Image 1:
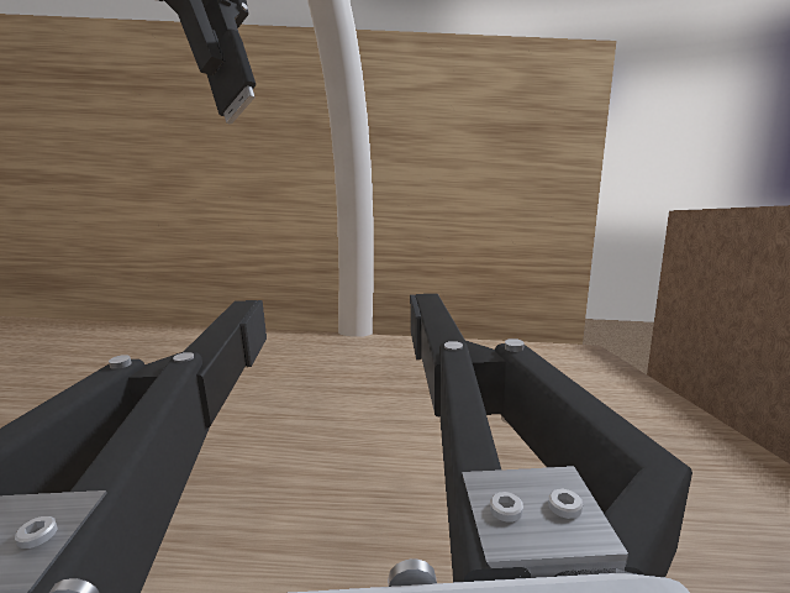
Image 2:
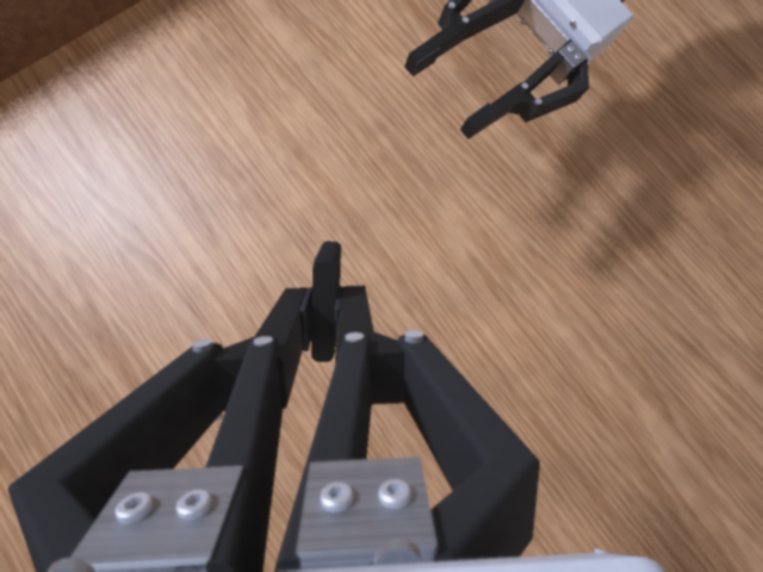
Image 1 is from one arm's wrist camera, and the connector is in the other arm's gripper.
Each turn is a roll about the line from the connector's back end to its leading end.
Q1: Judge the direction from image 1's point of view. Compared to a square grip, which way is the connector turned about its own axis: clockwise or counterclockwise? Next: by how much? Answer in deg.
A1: Counterclockwise, 5°
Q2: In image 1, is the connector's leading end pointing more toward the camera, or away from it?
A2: Toward
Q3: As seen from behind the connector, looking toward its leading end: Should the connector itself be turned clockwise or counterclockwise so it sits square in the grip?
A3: Counterclockwise
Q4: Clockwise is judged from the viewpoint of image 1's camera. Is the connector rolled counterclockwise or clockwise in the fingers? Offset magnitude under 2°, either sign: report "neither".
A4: Counterclockwise
